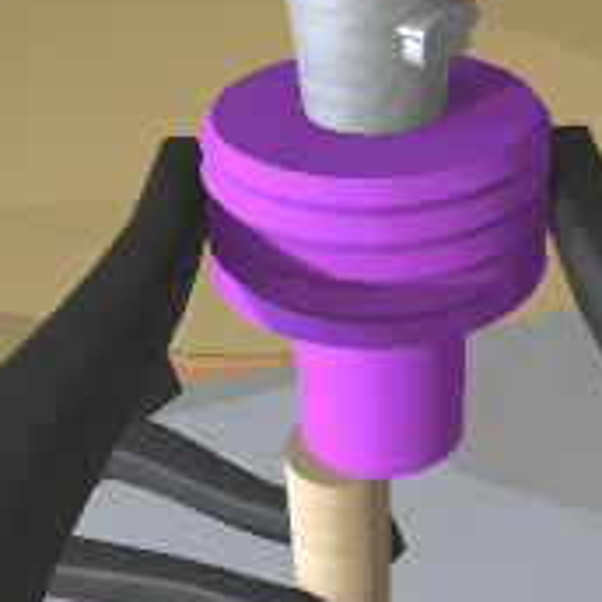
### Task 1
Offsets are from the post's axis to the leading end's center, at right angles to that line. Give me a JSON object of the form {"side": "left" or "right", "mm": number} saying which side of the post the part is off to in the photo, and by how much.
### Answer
{"side": "right", "mm": 5.1}
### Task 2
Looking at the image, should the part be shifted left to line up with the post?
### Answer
Yes
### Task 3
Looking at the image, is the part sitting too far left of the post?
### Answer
No
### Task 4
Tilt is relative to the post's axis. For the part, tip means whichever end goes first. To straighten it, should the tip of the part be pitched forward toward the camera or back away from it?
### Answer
The tip should be pitched back away from the camera.
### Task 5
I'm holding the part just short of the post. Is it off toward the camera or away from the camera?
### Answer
It's off toward the camera.
